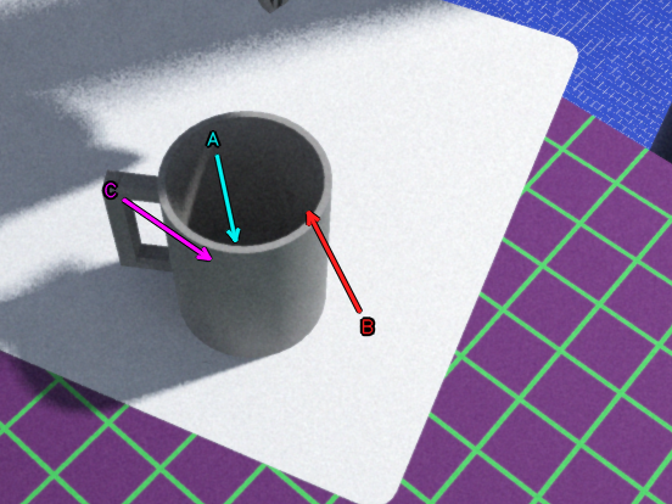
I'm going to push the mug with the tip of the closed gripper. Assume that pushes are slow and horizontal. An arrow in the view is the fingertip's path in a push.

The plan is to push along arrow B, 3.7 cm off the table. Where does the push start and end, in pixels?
From [359, 311] to [308, 213]

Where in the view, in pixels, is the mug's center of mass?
[236, 245]

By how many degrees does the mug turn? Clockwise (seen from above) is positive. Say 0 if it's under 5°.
-30
